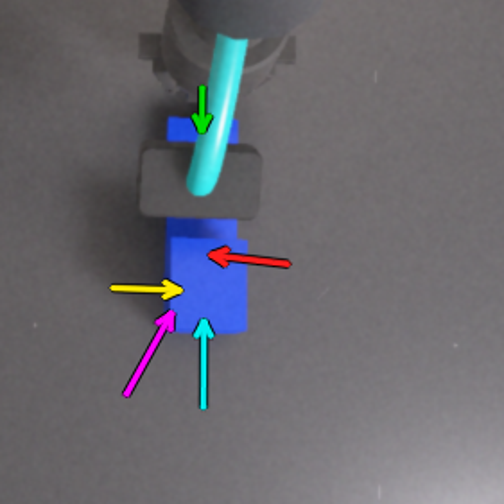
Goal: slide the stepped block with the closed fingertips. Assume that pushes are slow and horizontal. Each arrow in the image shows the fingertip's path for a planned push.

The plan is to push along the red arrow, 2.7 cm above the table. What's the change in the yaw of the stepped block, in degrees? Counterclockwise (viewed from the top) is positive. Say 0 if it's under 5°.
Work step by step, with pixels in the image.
The push goes from [287, 264] to [211, 255].
In the image, it goes mostly left.
The center of mass is at [202, 256].
The push's line passes through the center of mass.
Pushing left, through the center of mass, slides it with almost no turn.
Answer: 0
